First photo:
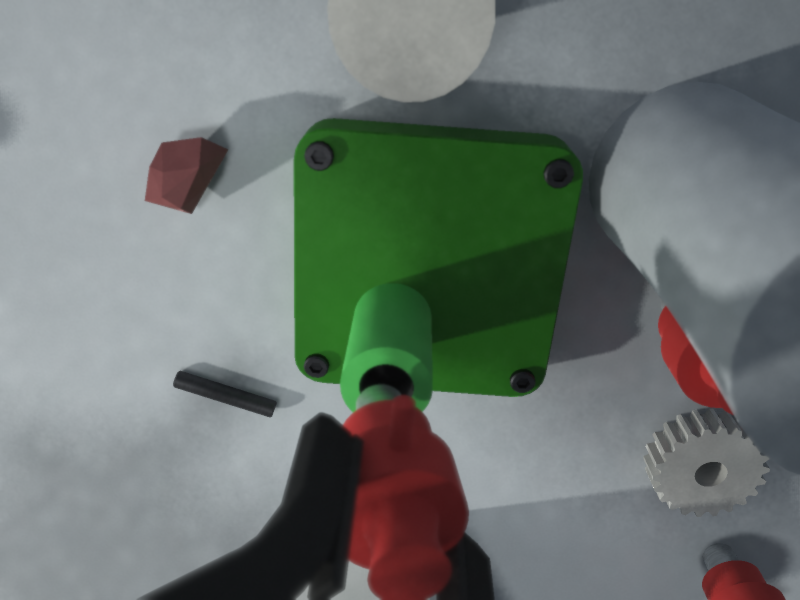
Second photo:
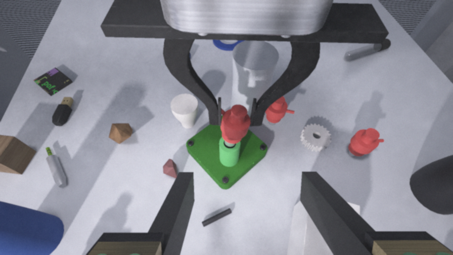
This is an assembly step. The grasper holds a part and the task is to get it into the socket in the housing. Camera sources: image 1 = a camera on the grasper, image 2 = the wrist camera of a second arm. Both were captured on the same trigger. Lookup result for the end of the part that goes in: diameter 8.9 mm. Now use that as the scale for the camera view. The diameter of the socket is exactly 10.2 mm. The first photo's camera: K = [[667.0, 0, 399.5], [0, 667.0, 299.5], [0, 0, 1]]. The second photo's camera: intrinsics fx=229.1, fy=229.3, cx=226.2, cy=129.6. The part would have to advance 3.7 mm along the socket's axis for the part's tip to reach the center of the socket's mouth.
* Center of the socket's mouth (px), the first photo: (386, 387)
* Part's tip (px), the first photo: (379, 403)
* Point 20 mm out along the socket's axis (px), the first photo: (380, 455)
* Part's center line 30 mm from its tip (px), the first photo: (401, 525)
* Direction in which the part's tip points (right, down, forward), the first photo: [-0.13, -0.47, 0.87]
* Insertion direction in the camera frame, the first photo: [0.03, -0.44, 0.90]
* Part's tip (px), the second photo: (229, 142)
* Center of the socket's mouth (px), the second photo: (229, 143)
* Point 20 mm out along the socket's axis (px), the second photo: (230, 130)
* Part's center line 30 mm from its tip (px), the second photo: (236, 118)
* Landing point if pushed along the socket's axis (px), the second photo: (229, 144)
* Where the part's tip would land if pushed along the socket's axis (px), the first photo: (380, 391)
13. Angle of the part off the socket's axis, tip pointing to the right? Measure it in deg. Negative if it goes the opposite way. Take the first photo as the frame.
-9.8
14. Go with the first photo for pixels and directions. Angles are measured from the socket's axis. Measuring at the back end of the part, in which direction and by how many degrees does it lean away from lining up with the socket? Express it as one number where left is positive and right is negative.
-9.8°
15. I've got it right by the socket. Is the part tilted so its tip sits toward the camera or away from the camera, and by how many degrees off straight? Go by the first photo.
Tip toward the camera, 1.5°
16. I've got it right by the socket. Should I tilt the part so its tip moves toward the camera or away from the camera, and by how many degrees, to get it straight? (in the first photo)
Tip away from the camera, 1.5°
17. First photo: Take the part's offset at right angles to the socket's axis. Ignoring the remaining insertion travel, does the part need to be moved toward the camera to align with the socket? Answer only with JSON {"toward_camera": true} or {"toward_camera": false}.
{"toward_camera": true}
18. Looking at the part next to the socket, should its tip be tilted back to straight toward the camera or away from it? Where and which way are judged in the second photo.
Its tip should be tilted back away from the camera.
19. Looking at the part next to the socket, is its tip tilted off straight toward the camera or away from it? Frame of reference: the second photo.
Its tip is tilted off toward the camera.
